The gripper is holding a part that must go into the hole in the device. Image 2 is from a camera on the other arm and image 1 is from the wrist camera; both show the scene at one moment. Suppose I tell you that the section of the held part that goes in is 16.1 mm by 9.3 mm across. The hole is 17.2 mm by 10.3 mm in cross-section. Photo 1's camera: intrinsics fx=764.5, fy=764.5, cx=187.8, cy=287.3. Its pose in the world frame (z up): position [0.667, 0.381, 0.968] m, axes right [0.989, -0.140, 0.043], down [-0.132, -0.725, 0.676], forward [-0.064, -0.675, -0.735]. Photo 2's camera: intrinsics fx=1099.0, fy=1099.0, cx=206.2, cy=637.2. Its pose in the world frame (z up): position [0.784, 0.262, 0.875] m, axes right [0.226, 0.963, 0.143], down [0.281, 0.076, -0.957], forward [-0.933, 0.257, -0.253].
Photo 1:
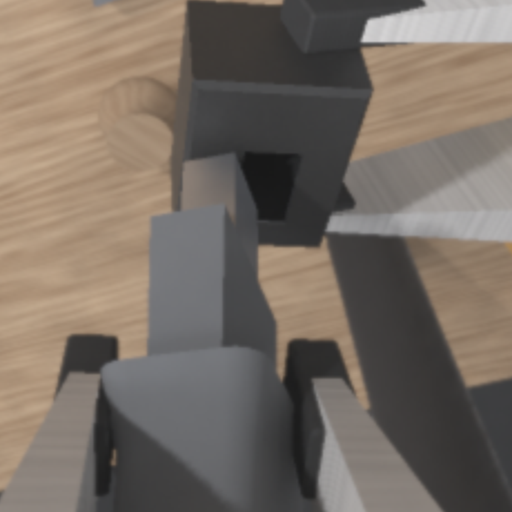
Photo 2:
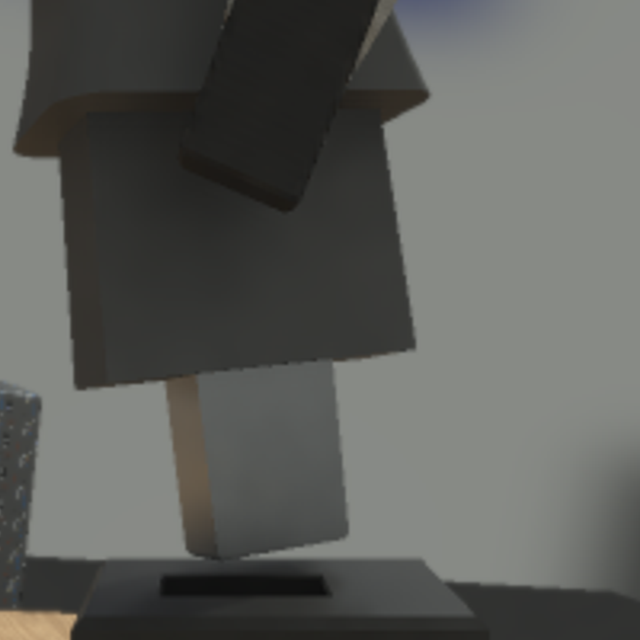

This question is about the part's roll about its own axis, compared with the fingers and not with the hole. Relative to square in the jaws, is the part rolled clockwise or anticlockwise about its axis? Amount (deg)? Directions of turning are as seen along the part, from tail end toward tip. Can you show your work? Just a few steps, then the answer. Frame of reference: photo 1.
Across its tip, its midline runs from [198, 189] to [245, 180]
Square in the fingers, that would run from [197, 183] to [246, 186]
So it's rolled about 20° anticlockwise
=> 20° anticlockwise

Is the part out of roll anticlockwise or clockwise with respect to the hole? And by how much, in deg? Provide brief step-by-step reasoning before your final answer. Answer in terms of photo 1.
Across its tip, its midline runs from [198, 189] to [245, 180]
Matched to the hole, that would run from [197, 182] to [246, 187]
So it's rolled about 23° anticlockwise
=> 23° anticlockwise

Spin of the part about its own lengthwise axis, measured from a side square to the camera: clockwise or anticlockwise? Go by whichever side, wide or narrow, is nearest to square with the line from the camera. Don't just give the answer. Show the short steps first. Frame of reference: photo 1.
Across its tip, its midline runs from [198, 189] to [245, 180]
Square to the camera, that would run from [197, 184] to [246, 185]
So it's rolled about 16° anticlockwise
=> anticlockwise

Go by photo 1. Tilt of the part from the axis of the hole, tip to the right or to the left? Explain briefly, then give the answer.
Tip at [221, 184]
50 mm back along its center line: [217, 449]
If it were straight, that would be at [245, 432]
The difference has a component of 32.2 px to the left
At about 7.01 px/mm, that's 32.2 / 7.01 = 4.6 mm
Its tail end leans asin(4.6 / 50) = 5° that way, so its tip points to the right
=> right

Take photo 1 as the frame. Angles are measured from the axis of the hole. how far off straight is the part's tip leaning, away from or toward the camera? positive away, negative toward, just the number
-6°

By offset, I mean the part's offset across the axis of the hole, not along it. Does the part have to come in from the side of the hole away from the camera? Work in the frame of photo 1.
No
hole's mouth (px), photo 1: [265, 189]
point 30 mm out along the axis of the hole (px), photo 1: [284, 317]
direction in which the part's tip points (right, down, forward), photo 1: [0.04, -0.84, 0.54]
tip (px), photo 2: [267, 547]
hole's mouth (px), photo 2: [243, 584]
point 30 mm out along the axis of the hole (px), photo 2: [246, 288]
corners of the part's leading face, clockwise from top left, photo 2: [190, 555], [308, 534], [345, 538], [221, 561]
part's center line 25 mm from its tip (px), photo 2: [242, 319]
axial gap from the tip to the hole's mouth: 2.4 mm
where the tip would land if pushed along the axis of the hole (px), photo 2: [266, 568]
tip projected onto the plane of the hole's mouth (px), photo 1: [221, 175]
